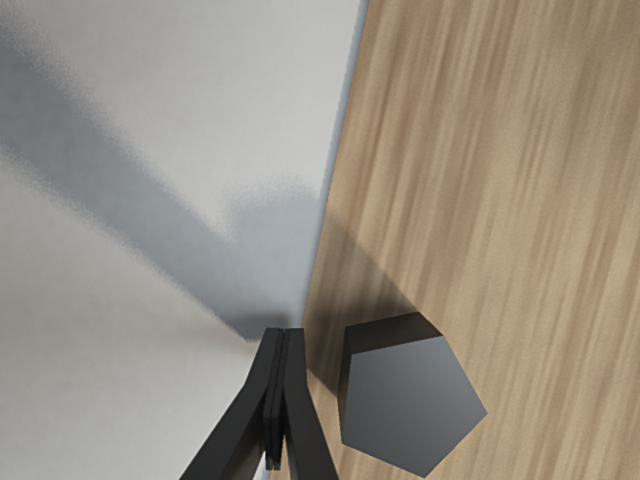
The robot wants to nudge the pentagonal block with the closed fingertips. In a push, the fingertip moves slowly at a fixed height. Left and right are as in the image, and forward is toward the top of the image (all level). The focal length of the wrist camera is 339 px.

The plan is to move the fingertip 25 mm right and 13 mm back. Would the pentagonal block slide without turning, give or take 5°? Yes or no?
No
